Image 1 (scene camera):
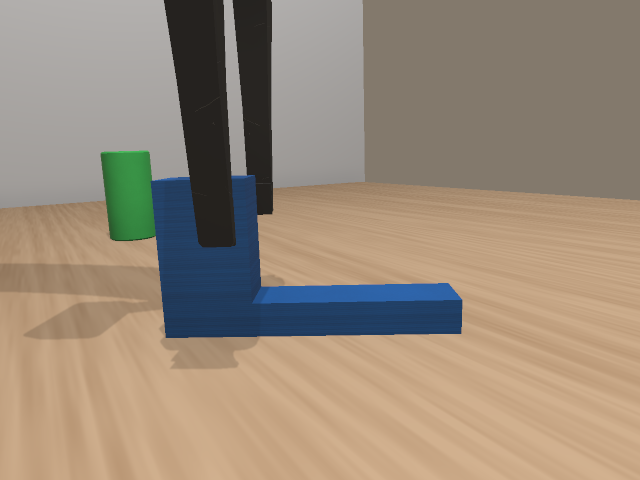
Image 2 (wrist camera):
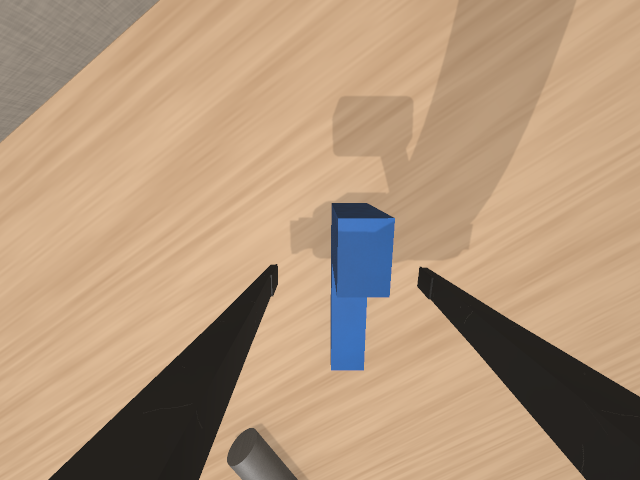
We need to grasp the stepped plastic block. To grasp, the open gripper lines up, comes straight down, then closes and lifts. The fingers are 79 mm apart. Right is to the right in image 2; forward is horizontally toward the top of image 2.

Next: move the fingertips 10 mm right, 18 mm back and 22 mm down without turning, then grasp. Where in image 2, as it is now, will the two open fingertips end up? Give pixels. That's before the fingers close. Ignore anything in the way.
(299, 286) and (417, 289)

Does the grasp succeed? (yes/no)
no

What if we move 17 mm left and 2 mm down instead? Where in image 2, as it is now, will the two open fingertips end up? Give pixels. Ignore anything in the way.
(249, 272) and (387, 274)

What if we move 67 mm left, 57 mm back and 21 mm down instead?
(189, 339) and (302, 341)
